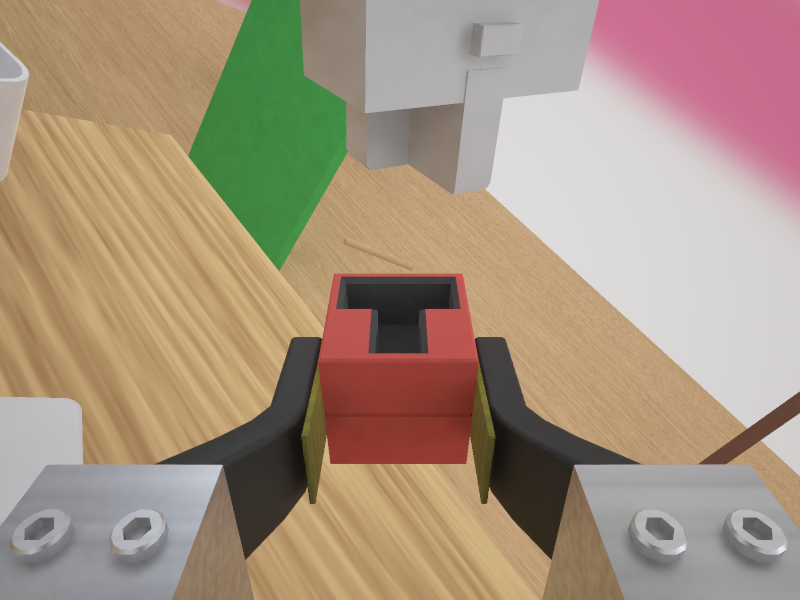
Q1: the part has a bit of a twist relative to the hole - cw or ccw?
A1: ccw
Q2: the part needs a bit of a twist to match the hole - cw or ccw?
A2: cw
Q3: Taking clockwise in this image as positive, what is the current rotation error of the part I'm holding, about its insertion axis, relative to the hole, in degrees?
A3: -28.9°
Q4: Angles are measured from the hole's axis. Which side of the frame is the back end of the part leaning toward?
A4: Right
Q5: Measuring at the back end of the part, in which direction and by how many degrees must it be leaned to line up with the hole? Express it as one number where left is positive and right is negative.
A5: +2.6°
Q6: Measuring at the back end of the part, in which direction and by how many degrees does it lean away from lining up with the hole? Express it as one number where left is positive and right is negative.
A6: -2.6°
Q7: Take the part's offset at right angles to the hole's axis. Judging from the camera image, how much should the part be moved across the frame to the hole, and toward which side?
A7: 4.5 mm toward the left
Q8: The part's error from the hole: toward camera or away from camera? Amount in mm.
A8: Toward camera, 4.1 mm.
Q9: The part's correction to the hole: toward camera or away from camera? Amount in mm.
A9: Away from camera, 4.1 mm.
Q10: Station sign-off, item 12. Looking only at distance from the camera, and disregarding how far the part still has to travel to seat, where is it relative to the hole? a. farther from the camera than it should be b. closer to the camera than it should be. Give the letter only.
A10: b
